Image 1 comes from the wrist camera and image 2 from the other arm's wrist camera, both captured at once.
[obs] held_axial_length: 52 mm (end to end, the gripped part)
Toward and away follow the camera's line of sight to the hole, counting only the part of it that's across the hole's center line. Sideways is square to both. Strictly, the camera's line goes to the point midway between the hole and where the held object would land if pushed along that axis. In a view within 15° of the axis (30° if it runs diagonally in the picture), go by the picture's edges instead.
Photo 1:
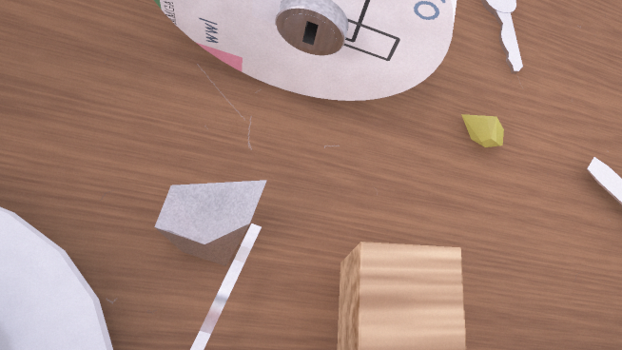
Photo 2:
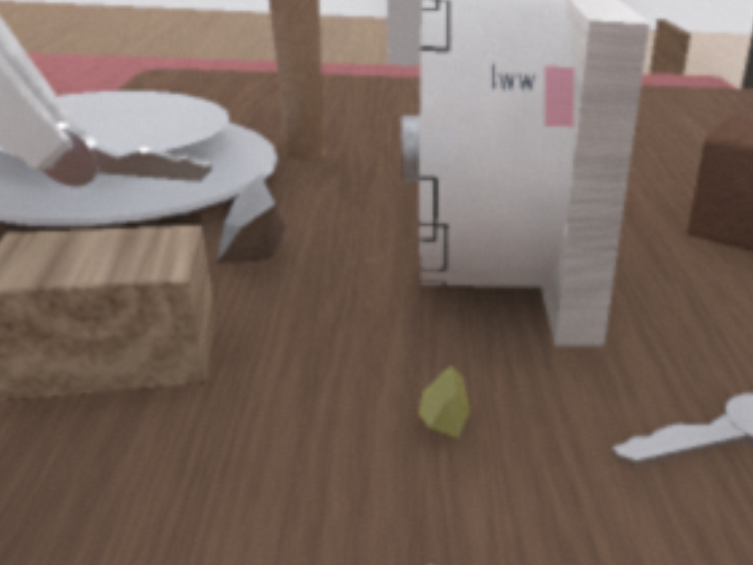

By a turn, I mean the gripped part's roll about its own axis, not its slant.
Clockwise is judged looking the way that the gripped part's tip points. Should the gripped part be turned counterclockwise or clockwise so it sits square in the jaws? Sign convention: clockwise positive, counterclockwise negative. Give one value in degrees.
-24
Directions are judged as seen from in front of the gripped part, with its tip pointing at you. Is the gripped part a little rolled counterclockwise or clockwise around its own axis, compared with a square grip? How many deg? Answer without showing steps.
counterclockwise, 24°
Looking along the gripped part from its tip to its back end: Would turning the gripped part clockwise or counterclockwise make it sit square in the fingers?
clockwise
